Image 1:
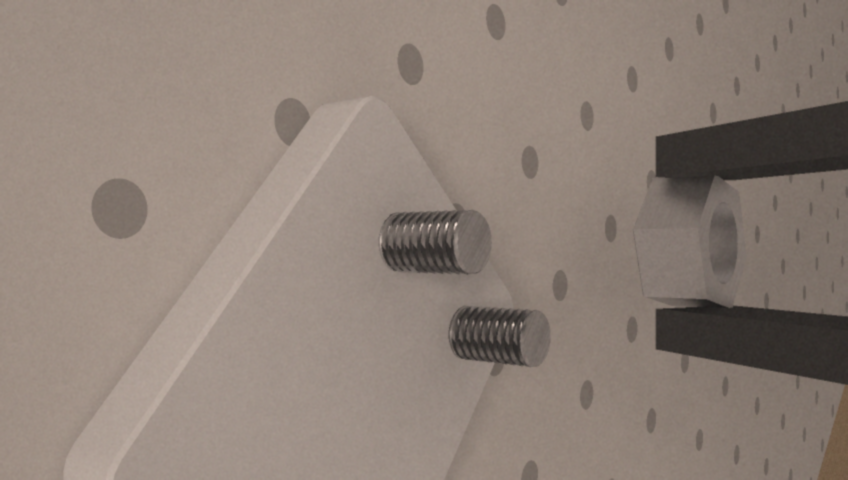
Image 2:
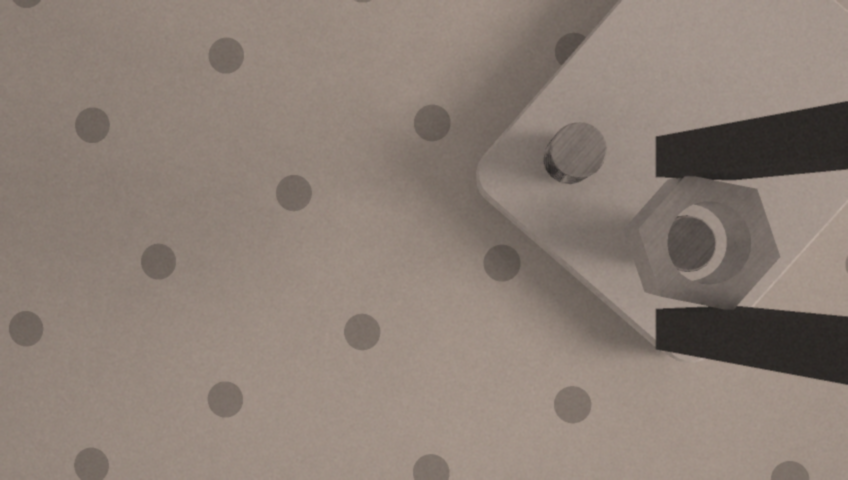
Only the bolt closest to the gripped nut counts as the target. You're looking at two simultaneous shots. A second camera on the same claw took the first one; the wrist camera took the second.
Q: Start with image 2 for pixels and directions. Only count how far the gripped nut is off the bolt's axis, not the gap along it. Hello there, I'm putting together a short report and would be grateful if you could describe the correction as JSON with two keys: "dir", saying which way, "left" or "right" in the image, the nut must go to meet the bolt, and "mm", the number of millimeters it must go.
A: {"dir": "right", "mm": 8.7}

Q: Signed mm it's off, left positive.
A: 8.7 mm

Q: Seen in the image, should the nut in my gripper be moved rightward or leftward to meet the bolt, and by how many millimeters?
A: Rightward, 8.7 mm

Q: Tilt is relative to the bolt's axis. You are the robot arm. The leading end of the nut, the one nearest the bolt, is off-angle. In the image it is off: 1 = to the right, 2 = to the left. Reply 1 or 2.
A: 2
